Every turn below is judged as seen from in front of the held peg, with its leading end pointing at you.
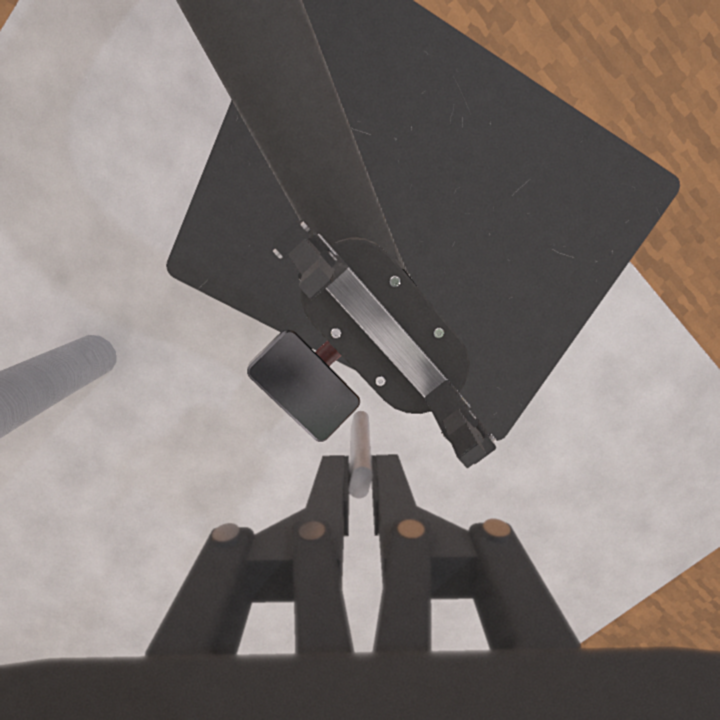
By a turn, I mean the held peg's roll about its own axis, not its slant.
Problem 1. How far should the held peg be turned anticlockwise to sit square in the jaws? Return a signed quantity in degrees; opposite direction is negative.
-12

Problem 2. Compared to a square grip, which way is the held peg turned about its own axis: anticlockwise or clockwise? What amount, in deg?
Anticlockwise, 12°
